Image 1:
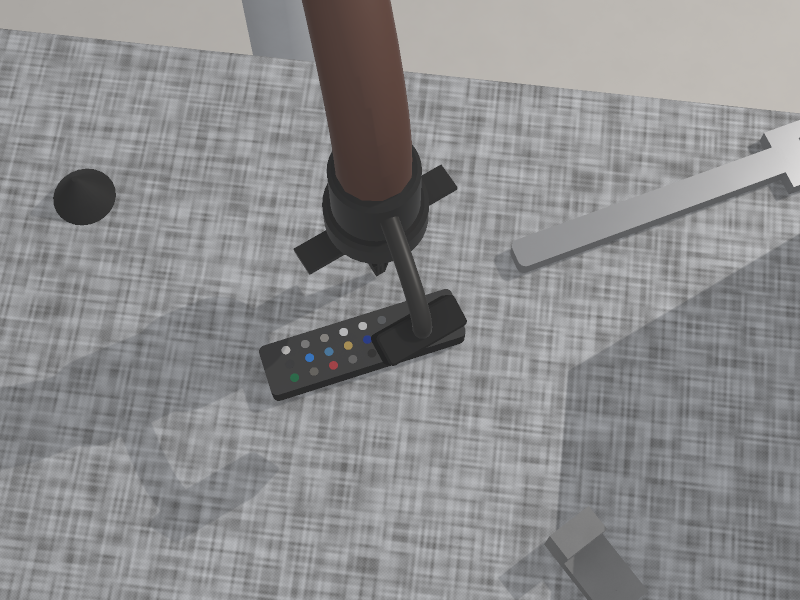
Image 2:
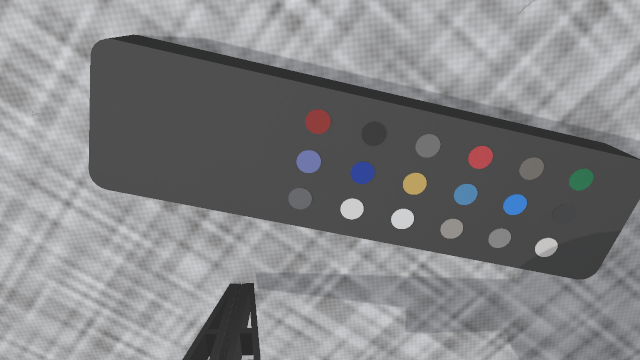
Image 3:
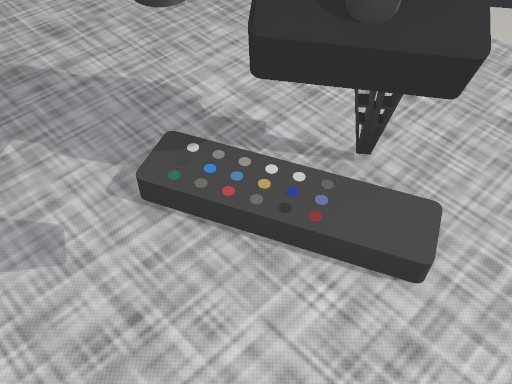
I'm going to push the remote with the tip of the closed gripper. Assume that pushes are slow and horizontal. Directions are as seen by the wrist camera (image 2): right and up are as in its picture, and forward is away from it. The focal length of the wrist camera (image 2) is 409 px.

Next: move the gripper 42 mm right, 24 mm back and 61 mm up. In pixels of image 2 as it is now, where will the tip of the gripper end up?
(368, 110)

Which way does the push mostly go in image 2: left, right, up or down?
up

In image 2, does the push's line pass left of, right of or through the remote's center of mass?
Left of it

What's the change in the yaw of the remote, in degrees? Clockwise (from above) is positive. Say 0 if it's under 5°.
19
